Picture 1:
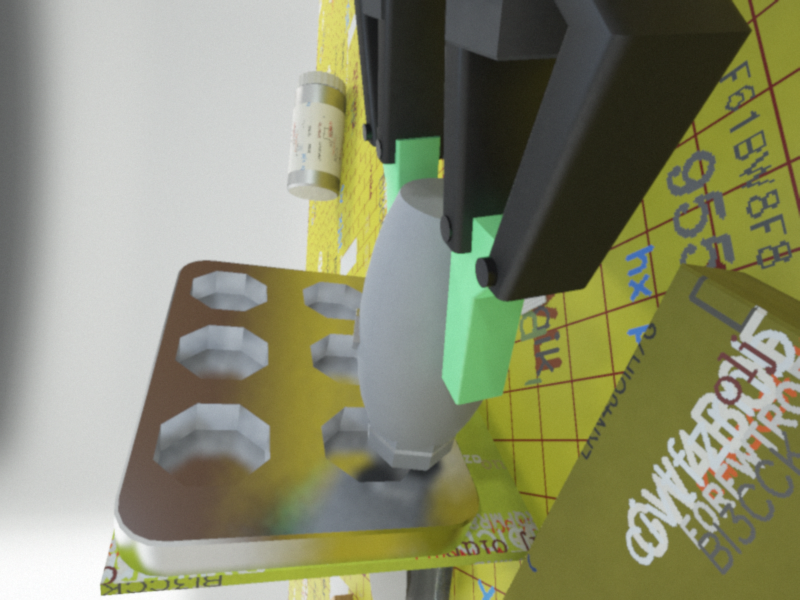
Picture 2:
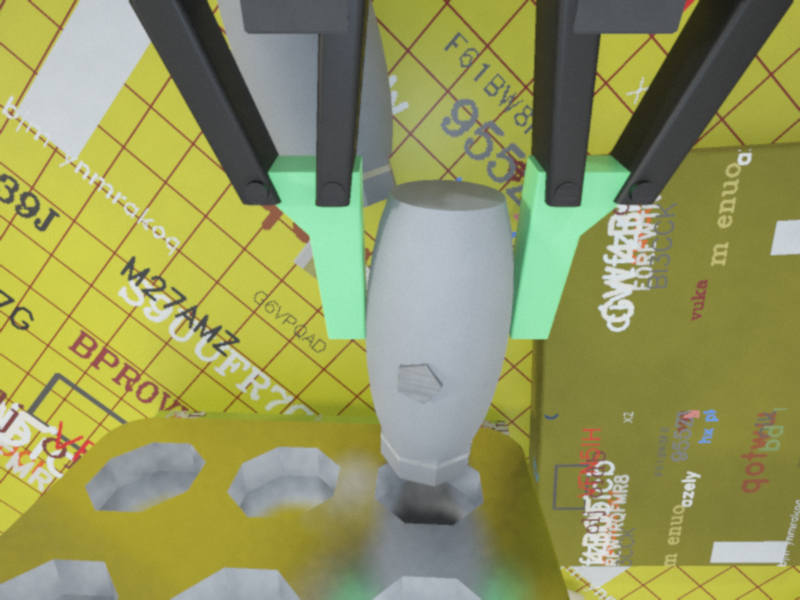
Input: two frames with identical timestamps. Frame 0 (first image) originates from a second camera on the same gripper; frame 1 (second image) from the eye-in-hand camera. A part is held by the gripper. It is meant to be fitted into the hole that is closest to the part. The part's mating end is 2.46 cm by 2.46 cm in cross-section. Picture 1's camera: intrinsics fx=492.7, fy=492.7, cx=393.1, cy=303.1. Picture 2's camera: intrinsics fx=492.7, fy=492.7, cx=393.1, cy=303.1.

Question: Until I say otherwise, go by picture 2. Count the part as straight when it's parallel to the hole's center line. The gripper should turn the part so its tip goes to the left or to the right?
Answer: So the tip goes to the right.

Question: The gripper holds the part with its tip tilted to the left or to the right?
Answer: The tip is tilted to the left.

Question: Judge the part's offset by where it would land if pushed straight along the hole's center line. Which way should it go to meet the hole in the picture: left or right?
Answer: Right

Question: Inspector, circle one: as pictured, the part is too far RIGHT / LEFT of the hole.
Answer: Left

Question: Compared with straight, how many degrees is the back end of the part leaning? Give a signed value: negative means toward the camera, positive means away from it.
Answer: -6.8°

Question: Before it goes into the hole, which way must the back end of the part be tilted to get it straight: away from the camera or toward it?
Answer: The back end must be tilted 6.8° away from the camera.

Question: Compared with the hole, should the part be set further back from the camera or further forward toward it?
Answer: Further forward

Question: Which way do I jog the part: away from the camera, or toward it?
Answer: toward

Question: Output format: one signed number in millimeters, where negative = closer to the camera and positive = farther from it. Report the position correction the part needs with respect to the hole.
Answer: -11.5
